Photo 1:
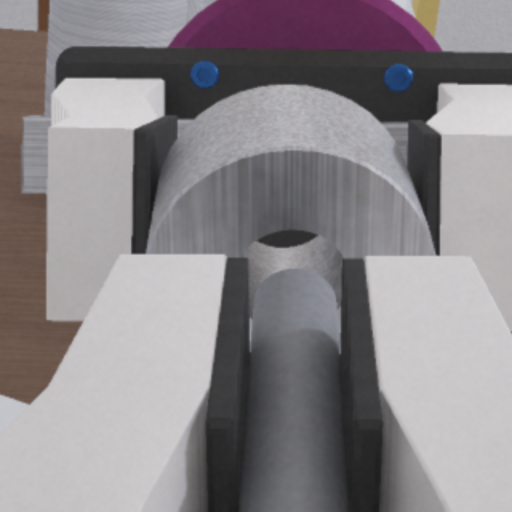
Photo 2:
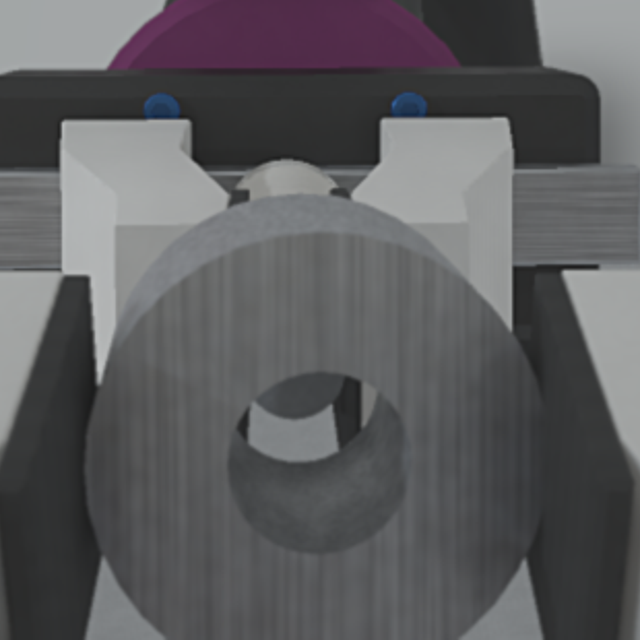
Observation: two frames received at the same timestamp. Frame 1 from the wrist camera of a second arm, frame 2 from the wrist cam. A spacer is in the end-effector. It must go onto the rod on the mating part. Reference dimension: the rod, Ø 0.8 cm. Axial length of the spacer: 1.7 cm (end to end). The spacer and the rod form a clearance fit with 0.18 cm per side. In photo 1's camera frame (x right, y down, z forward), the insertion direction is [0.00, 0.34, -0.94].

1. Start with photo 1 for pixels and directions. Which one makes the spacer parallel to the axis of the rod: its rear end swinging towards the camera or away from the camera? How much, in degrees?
0°
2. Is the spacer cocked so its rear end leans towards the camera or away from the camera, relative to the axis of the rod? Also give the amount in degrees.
0°
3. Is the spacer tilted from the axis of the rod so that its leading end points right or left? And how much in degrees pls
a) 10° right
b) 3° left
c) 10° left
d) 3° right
d
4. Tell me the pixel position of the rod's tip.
(295, 304)
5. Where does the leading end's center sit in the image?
(291, 281)
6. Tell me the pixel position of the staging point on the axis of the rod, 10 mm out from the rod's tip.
(295, 251)
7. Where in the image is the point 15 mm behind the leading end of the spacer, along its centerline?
(285, 210)
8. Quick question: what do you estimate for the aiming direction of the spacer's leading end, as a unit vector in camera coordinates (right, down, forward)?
[0.05, 0.34, -0.94]
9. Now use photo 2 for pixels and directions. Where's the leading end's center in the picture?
(300, 385)
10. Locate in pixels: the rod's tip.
(294, 370)
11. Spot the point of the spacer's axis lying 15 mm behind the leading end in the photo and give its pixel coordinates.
(317, 453)
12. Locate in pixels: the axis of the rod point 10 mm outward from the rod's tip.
(296, 409)
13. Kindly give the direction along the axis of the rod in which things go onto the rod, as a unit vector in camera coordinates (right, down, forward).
[-0.02, -0.05, 1.00]
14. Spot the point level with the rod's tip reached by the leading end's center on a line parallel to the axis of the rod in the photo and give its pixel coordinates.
(299, 370)
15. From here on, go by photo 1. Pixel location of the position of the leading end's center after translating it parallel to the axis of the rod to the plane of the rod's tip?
(290, 304)
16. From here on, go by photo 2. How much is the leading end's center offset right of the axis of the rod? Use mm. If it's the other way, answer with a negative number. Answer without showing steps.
0
